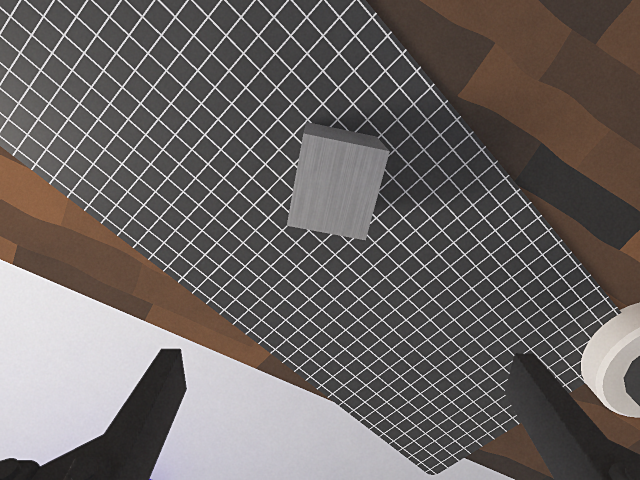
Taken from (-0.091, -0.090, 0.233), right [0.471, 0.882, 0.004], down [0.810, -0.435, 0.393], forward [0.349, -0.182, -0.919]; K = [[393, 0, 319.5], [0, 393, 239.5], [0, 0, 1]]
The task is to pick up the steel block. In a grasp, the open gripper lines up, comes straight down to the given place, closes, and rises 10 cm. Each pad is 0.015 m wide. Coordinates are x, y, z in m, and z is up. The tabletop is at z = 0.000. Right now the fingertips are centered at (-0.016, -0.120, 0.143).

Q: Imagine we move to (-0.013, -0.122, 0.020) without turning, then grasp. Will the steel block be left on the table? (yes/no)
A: yes
